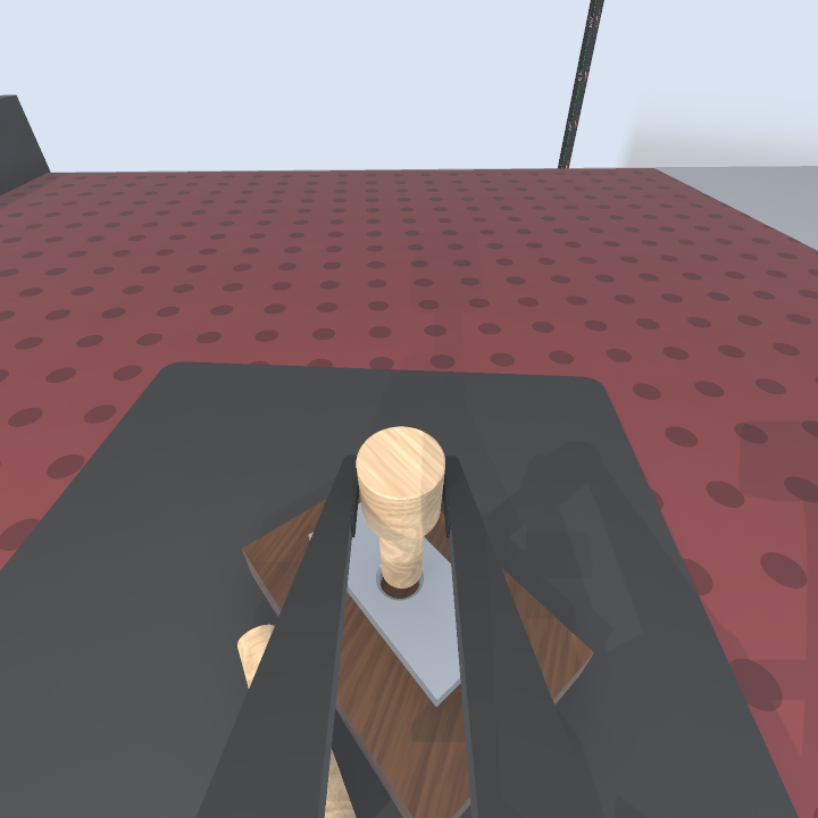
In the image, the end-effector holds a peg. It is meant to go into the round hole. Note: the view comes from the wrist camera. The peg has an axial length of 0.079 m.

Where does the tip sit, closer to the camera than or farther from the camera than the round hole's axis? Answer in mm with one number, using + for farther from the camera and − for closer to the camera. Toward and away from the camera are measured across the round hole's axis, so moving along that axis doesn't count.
+2.5
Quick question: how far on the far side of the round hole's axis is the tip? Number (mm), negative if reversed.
+2.5
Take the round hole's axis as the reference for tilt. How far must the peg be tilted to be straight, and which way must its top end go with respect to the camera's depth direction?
8 degrees, top end away from the camera
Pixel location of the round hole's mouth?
[399, 577]
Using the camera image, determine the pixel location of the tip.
[401, 568]
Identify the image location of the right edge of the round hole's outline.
[420, 577]
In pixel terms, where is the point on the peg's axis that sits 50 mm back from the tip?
[401, 508]
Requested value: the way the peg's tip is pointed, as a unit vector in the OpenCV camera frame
[-0.01, 0.67, 0.75]
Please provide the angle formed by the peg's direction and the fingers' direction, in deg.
82 degrees
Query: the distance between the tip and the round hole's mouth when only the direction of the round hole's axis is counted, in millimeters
2.7 mm
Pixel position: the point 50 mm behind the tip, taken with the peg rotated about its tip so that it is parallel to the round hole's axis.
[401, 491]
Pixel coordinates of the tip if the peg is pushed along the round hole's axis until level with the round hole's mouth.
[401, 571]
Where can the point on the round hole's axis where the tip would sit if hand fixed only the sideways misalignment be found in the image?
[399, 573]
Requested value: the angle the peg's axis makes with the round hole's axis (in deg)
8 degrees
